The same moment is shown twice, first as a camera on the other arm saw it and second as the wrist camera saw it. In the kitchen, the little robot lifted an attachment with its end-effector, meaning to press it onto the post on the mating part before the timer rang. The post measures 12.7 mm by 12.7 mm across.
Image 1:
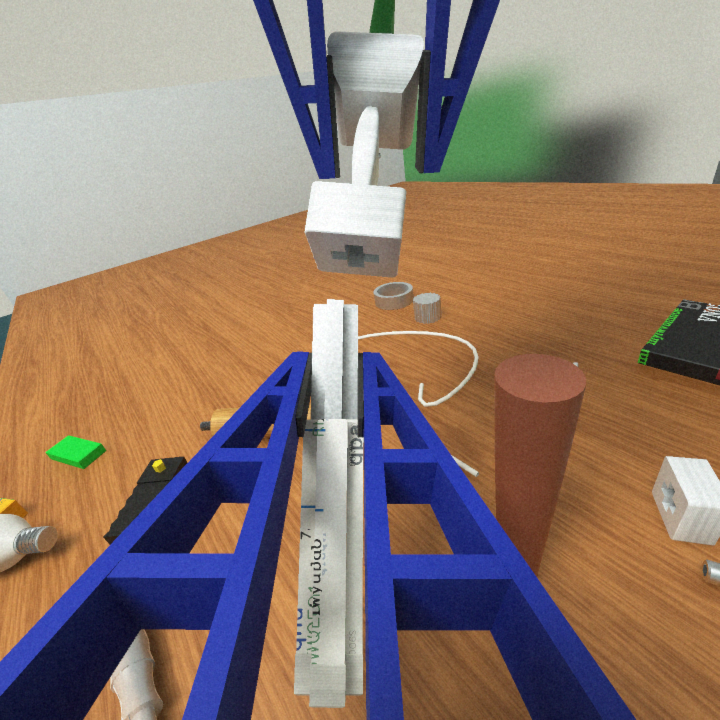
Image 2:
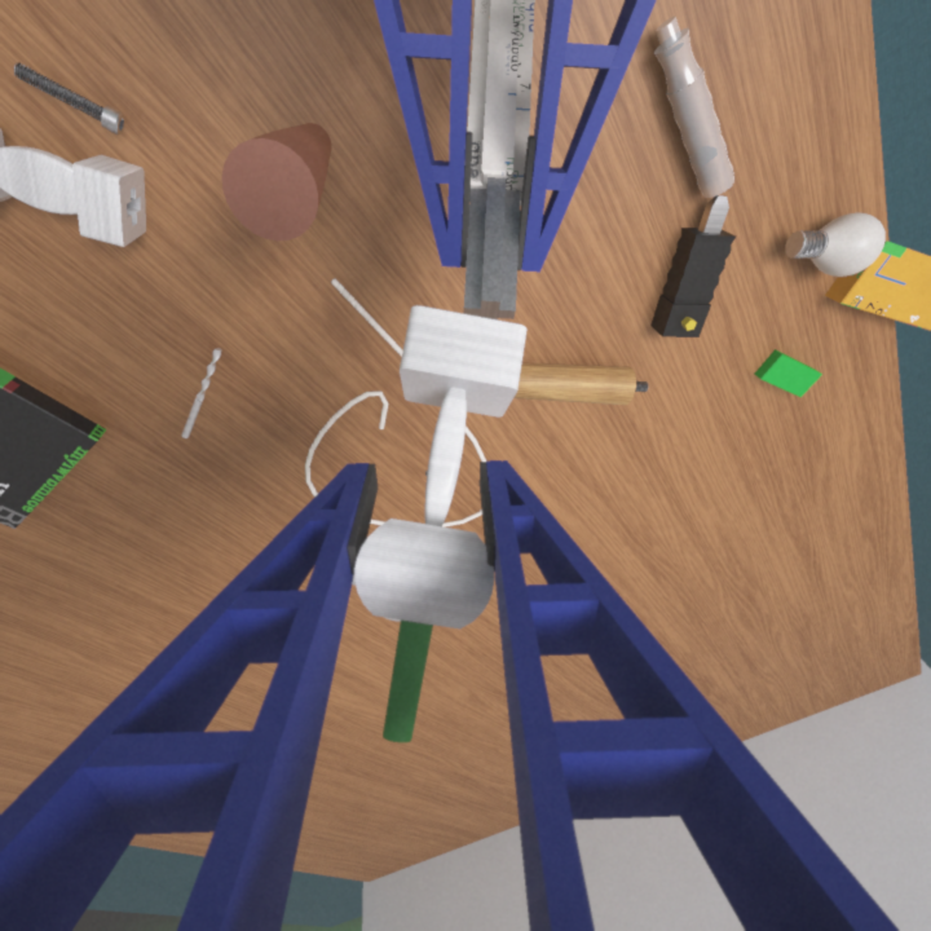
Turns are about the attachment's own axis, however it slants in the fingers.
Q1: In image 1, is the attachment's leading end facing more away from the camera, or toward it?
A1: toward
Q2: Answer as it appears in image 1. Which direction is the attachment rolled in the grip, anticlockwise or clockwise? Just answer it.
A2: anticlockwise
